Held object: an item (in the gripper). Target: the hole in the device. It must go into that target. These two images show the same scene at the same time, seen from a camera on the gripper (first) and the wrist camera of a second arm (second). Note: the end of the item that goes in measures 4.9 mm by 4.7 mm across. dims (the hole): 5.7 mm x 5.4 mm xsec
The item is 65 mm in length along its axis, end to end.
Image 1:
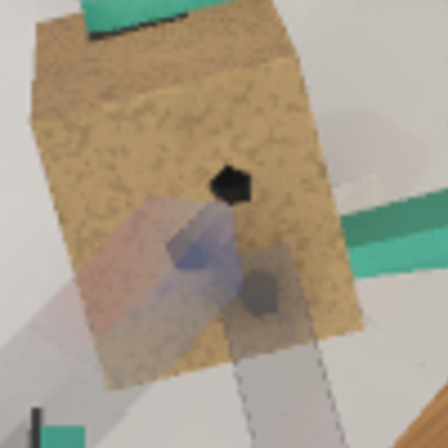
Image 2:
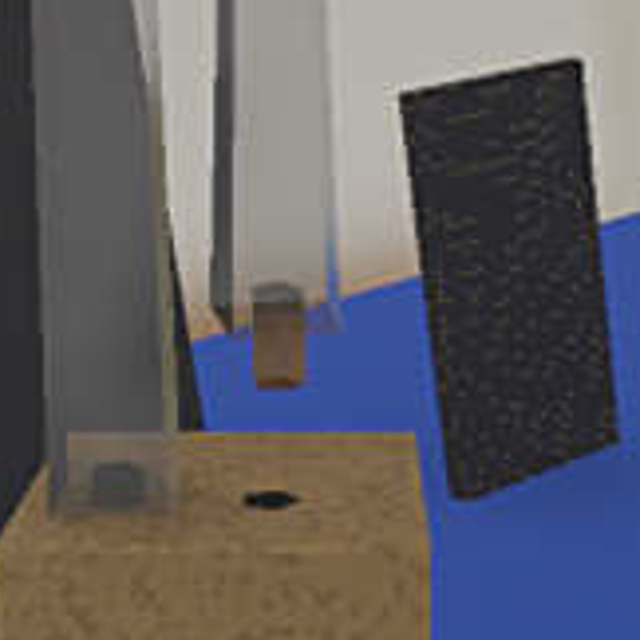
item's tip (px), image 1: (221, 216)
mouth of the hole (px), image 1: (231, 186)
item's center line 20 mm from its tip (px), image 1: (138, 302)
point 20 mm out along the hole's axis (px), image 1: (247, 249)
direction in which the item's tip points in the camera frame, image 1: [0.52, -0.37, 0.77]
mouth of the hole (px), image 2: (270, 500)
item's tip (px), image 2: (278, 384)
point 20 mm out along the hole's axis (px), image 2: (267, 288)
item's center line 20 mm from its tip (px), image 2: (275, 184)
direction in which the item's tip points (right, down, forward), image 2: [0.03, 0.95, -0.31]
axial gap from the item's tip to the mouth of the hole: 10.5 mm
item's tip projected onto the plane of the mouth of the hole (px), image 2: (279, 492)
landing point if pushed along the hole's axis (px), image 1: (213, 185)
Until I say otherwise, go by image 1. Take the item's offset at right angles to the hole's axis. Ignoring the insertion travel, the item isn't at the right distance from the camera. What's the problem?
It's too close to the camera.
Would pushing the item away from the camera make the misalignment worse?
No
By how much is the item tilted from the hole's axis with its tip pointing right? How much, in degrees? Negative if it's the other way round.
32.4
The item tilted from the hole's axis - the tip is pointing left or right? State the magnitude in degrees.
right, 32.4 degrees
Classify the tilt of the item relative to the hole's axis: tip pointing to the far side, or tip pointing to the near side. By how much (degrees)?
near side, 2.3 degrees
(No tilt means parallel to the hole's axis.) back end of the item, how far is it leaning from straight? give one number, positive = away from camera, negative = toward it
+2.3°
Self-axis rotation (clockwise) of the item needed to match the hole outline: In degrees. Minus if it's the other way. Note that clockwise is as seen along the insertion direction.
-6.9
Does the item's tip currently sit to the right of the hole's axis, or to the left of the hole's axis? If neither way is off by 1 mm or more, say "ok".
left
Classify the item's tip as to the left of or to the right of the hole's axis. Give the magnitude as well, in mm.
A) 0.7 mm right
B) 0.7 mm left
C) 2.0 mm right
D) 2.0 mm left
D
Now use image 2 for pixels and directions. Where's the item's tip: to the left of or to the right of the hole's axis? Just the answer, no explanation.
right
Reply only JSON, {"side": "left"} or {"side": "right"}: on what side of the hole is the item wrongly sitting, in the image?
{"side": "right"}
